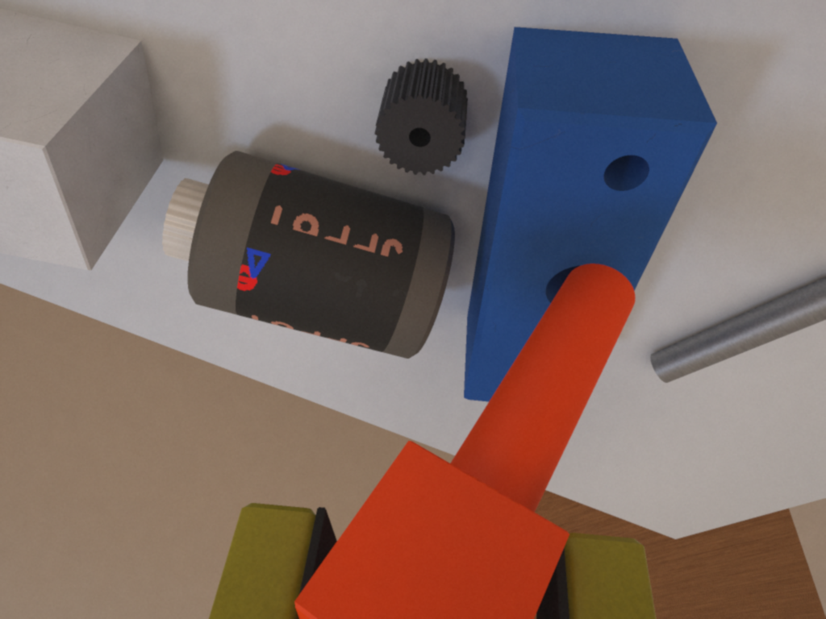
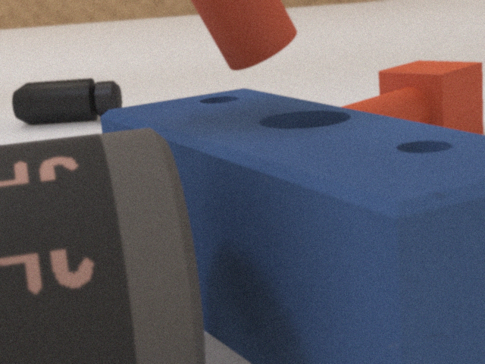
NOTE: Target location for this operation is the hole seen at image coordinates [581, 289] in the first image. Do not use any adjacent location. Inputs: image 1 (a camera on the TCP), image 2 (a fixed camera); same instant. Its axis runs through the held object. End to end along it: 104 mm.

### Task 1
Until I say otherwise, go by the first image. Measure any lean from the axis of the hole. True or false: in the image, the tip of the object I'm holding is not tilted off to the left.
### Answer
True
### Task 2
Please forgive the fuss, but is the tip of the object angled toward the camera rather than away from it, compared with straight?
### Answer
No
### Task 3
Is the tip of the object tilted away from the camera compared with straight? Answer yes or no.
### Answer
yes
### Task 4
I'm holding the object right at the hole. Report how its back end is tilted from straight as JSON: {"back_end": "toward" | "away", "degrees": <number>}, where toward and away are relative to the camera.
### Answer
{"back_end": "toward", "degrees": 12}
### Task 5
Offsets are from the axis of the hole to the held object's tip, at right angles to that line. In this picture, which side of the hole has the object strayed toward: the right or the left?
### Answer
It has strayed toward the right.
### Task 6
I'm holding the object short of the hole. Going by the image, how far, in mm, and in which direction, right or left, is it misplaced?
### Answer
5 mm, right
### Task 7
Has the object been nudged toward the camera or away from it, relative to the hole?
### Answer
Toward it
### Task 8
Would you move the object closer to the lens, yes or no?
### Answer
No
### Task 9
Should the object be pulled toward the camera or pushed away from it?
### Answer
pushed
